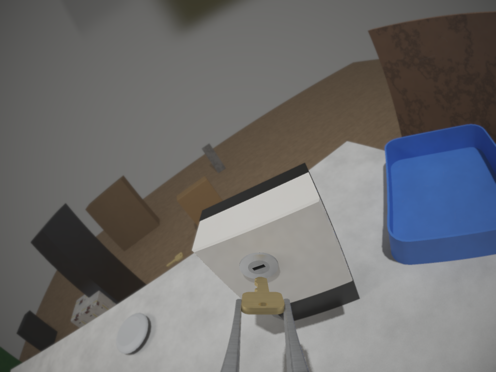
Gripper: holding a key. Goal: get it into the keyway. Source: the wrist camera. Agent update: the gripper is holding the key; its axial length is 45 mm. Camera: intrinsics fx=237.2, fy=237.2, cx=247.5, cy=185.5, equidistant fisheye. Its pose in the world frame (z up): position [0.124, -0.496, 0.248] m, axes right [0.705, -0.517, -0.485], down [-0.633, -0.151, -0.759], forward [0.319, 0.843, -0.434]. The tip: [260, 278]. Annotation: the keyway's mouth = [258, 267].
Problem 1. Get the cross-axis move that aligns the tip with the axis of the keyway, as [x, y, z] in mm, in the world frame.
[-0.3, 0.2, 0.9]
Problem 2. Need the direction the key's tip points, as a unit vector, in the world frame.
[0.29, 0.82, -0.49]
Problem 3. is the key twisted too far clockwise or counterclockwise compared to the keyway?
clockwise
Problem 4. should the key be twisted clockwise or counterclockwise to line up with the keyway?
counterclockwise
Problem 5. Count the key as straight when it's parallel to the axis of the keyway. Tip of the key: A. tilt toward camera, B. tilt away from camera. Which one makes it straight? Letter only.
A
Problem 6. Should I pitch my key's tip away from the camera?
No.
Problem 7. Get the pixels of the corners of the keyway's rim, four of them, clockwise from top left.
[252, 268], [263, 264], [265, 266], [254, 270]
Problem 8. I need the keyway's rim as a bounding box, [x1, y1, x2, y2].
[252, 264, 265, 270]
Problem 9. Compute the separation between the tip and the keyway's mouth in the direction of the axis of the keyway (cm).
0.9 cm
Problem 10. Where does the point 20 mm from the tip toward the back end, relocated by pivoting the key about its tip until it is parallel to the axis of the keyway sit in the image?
[260, 306]
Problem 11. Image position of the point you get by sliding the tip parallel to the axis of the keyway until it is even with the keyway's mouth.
[259, 268]
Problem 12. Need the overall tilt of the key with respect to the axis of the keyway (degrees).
34°
